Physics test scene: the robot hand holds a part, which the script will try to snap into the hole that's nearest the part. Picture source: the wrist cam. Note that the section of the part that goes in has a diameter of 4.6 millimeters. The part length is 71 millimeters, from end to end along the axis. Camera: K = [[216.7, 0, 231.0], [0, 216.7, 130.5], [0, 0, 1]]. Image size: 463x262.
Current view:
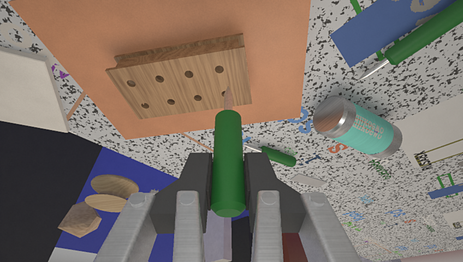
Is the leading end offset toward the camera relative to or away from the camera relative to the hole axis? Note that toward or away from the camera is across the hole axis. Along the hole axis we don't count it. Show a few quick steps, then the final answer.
Leading end at (228, 86), hole at (219, 69)
Gap along the axis ≈ 20.2 mm
Pushed straight in, it lands at (228, 66)
Its miss has a component of 2.9 px toward the camera
Scale that way ≈ 1.4 px/mm
Offset = 2.9 / 1.4 = 2.1 mm
So: Toward
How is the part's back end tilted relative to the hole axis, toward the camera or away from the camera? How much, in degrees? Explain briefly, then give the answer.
Leading end at (228, 86)
50 mm back along its center line: (228, 163)
If it were straight, that would be at (228, 161)
The difference has a component of 2.1 px away from the camera
At about 1.34 px/mm, that's 2.1 / 1.34 = 1.6 mm
Its back end leans asin(1.6 / 50) = 2° that way, so its leading end points toward the camera
So: Away, 2 degrees
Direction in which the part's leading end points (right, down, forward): [-0.01, -0.77, 0.64]
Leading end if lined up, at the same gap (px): (218, 89)
